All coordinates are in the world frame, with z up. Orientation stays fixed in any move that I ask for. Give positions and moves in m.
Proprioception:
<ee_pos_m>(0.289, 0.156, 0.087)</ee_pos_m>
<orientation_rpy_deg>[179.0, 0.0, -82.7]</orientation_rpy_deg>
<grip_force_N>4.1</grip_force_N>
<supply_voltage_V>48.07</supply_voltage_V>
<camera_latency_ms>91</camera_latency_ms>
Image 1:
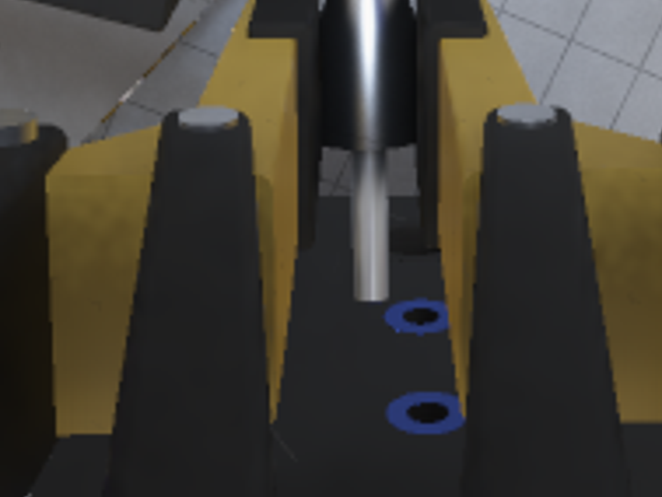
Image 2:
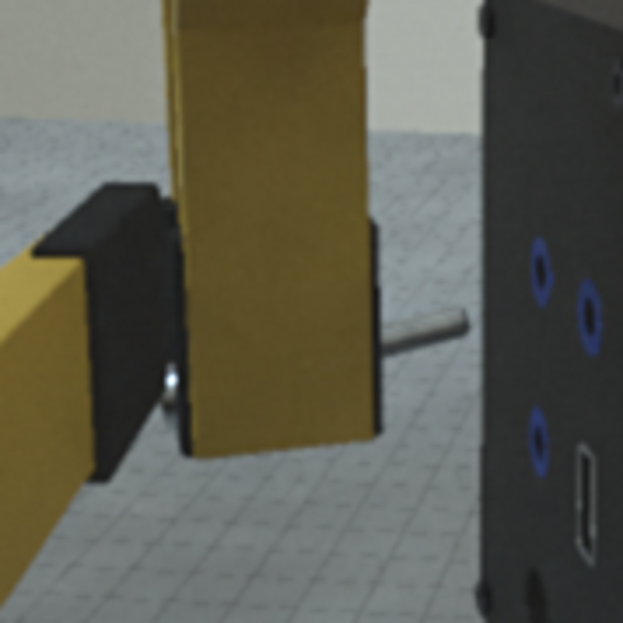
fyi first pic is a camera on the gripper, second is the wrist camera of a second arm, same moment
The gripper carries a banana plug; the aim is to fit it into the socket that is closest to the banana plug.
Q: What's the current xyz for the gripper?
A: (0.289, 0.156, 0.087)
